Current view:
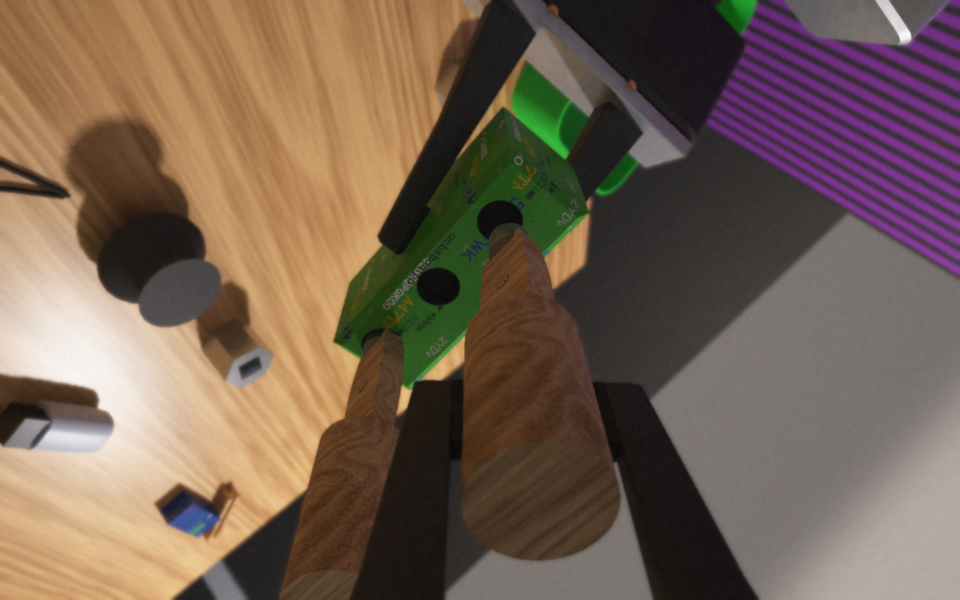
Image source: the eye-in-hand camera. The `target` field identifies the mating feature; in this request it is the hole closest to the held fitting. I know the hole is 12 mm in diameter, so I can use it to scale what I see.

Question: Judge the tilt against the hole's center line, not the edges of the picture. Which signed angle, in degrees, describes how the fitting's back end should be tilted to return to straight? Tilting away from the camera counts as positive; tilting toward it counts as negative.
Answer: +4°

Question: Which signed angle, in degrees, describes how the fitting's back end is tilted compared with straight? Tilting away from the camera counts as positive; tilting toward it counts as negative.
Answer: -4°

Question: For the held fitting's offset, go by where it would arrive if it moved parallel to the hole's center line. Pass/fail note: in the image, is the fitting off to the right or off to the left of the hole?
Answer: Off to the right

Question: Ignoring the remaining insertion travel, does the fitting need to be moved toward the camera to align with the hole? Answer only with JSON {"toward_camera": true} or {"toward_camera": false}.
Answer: {"toward_camera": true}

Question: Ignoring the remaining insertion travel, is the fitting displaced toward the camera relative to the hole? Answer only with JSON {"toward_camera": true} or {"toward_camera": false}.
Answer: {"toward_camera": false}
